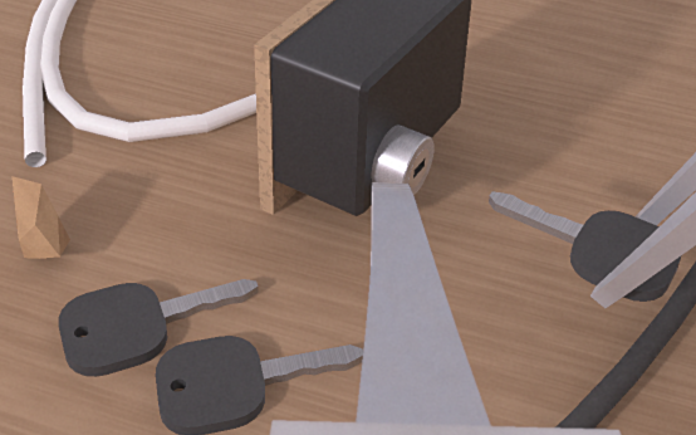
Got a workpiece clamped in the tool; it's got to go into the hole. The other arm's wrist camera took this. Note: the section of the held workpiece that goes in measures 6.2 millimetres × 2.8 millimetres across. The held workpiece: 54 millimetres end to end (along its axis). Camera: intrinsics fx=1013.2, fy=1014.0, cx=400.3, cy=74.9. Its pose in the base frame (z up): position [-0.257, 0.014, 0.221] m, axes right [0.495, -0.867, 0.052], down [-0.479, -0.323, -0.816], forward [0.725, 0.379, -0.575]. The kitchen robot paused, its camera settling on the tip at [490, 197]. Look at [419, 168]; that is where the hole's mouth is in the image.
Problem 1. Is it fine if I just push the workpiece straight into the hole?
Yes. It's lined up and straight, so slide it straight in.
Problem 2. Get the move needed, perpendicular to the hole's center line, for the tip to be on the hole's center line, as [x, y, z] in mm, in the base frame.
[0.0, 0.0, -0.1]
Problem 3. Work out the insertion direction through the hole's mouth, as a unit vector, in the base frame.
[0.00, 1.00, 0.00]
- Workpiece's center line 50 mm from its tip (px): [658, 267]
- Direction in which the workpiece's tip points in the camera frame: [-0.86, -0.33, 0.38]
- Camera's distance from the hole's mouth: 30.0 cm
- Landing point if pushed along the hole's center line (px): [419, 167]
